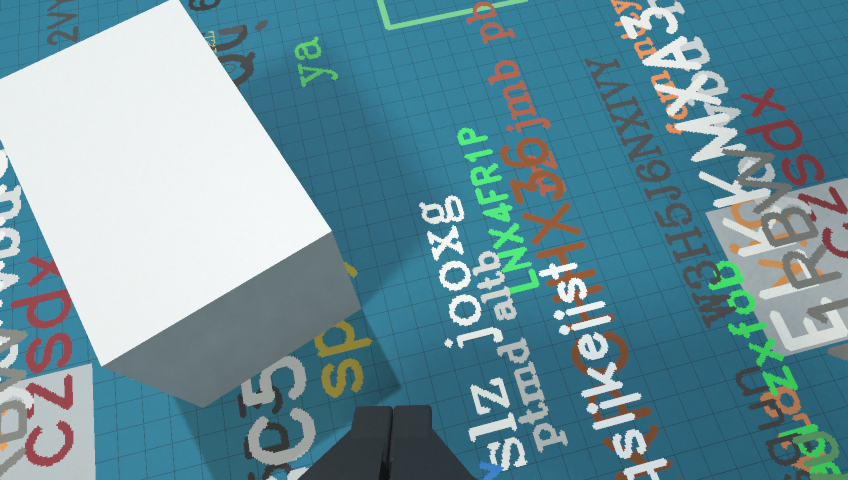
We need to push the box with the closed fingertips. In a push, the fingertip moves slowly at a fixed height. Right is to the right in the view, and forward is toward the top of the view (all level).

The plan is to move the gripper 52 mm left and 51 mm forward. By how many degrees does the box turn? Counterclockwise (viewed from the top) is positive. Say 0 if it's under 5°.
0
